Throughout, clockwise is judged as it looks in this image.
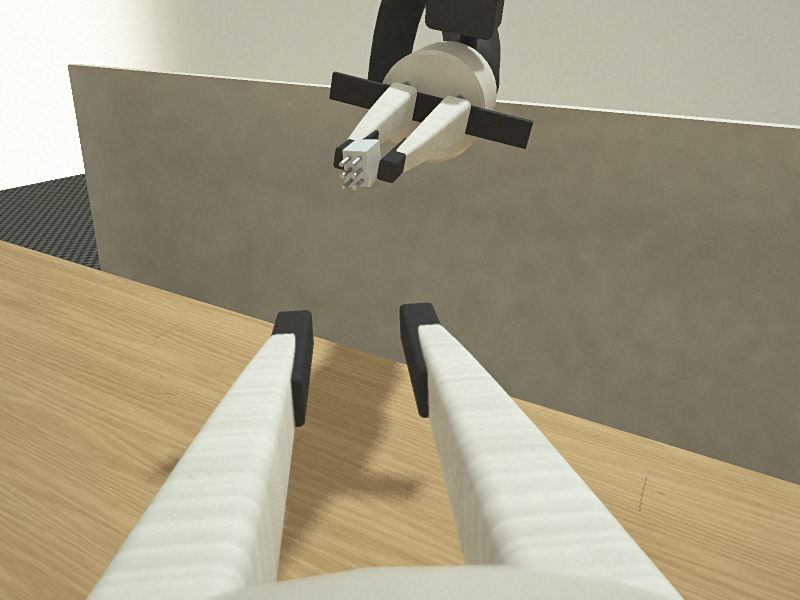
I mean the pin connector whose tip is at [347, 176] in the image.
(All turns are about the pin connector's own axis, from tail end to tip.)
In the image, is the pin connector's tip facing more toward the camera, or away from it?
toward
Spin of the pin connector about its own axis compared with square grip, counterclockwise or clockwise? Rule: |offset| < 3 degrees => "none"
counterclockwise
